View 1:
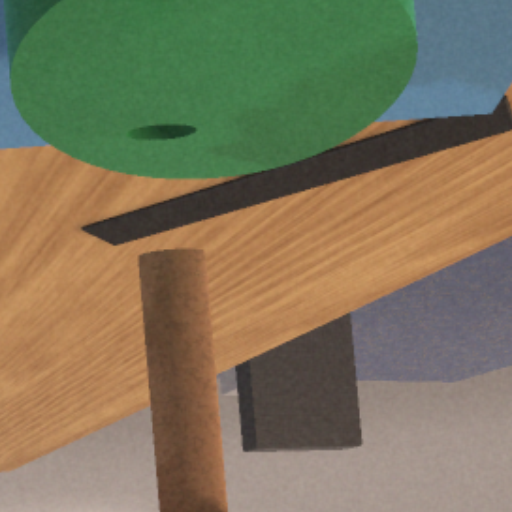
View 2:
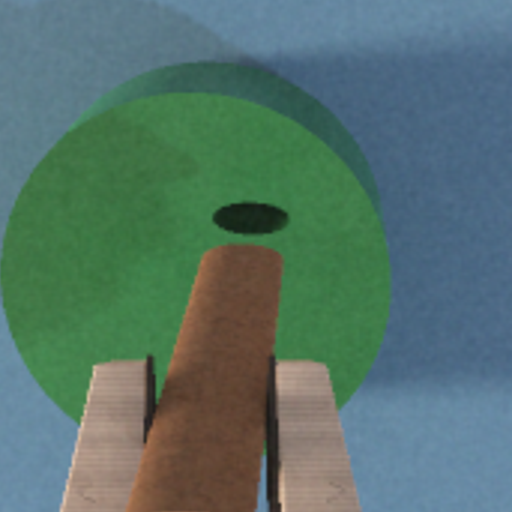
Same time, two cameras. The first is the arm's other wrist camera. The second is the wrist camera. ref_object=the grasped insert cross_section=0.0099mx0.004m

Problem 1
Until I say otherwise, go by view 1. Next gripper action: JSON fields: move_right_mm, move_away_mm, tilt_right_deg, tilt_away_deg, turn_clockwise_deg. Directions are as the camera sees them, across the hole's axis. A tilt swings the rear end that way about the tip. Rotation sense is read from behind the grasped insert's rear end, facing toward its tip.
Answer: {"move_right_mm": 0.0, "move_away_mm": 0.1, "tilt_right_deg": 0, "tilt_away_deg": 0, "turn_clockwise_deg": 0}
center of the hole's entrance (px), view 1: (161, 132)
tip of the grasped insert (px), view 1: (171, 254)
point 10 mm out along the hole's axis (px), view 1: (167, 199)
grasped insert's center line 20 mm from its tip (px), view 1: (183, 389)
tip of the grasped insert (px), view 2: (242, 259)
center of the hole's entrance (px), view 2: (251, 218)
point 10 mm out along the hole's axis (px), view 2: (246, 240)
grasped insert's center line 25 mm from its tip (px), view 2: (228, 331)
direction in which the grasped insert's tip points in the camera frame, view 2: [0.06, -0.38, 0.92]
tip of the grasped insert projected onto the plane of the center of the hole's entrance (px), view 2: (251, 219)
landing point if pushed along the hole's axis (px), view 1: (161, 132)
